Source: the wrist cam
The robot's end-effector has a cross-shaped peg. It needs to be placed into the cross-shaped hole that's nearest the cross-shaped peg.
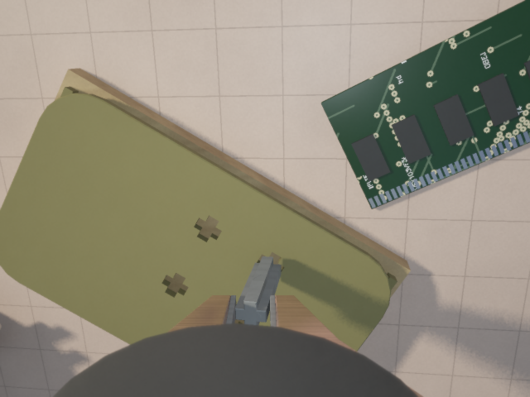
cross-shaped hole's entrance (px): (270, 265)
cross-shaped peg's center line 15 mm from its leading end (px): (259, 291)
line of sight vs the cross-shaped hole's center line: 24°
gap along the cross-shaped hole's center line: 5 mm
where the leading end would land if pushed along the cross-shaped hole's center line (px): (269, 262)
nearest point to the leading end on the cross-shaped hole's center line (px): (269, 270)
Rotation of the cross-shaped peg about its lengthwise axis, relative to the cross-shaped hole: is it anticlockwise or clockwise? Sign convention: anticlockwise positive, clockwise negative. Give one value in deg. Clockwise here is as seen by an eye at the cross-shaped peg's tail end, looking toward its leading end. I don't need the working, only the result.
30
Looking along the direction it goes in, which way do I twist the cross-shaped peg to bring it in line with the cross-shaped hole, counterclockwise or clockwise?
Twist it 30° clockwise.
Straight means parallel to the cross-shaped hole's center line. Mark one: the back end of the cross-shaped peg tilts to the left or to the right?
left
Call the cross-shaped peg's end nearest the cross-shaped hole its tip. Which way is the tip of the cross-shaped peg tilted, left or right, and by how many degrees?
Right, 4 degrees
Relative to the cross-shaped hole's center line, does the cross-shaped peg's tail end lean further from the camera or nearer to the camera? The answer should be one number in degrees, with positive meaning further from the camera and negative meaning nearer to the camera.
5
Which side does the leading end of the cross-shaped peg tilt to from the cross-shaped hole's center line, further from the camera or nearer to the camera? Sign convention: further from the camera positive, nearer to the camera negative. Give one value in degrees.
-5
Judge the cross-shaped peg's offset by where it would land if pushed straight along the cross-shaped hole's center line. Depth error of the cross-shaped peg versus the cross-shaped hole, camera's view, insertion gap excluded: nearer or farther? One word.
nearer
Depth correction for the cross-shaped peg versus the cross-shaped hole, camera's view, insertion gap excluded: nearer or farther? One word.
farther
